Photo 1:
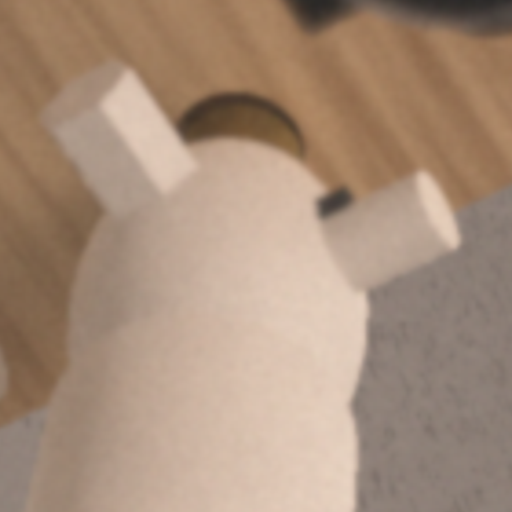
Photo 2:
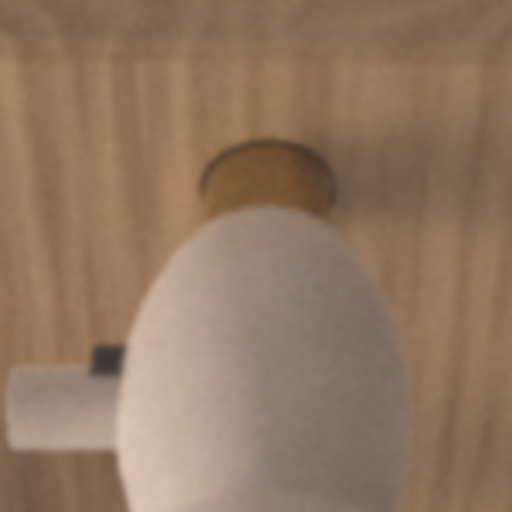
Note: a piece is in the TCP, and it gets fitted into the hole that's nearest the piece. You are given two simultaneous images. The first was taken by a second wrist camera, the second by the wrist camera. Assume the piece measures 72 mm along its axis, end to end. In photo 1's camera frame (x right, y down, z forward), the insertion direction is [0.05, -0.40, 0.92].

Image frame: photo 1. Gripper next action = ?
It's lined up and straight, so guide it straight in.
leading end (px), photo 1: (241, 155)
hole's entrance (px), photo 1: (237, 150)
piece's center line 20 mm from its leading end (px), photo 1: (217, 326)
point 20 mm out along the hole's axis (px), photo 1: (215, 323)
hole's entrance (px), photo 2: (269, 189)
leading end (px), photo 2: (267, 187)
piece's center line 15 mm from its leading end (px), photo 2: (266, 360)
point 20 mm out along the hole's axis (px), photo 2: (267, 424)
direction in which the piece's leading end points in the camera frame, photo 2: [-0.04, -0.71, 0.70]
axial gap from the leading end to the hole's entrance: 0.2 mm
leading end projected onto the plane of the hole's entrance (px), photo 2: (267, 185)
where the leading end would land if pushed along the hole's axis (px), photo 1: (241, 154)
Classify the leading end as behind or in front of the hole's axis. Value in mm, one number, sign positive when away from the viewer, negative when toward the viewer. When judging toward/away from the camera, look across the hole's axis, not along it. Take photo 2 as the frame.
-0.4
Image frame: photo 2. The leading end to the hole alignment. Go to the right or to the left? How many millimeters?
0.1 mm right
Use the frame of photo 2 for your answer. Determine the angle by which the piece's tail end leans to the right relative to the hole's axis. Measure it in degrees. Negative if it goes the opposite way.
0.1
